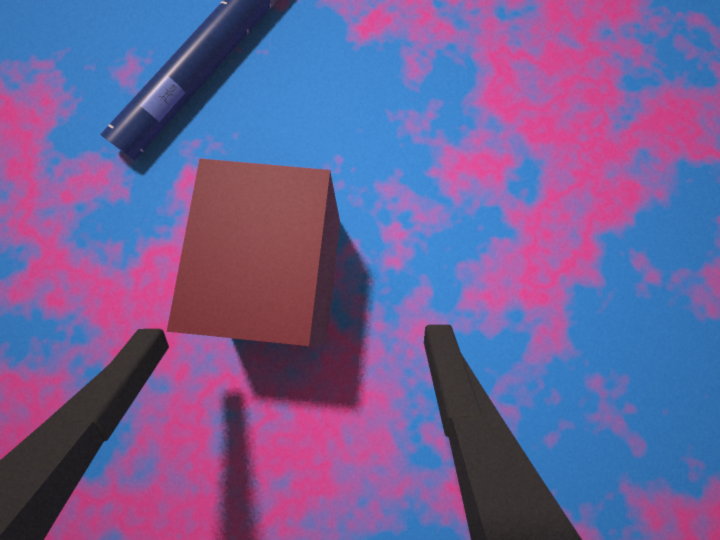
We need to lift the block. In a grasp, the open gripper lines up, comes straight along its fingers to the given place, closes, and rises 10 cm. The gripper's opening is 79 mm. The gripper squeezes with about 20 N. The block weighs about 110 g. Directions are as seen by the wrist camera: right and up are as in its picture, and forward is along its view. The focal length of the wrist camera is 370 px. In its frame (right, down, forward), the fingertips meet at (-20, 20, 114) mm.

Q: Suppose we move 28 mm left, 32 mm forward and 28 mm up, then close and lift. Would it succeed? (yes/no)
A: yes

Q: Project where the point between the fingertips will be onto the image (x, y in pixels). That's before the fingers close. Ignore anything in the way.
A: (239, 250)

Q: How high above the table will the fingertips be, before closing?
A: 19 mm

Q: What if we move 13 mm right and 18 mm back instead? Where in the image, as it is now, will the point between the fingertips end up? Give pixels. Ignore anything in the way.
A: (333, 348)

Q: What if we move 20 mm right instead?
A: (359, 336)

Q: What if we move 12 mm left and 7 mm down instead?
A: (254, 357)
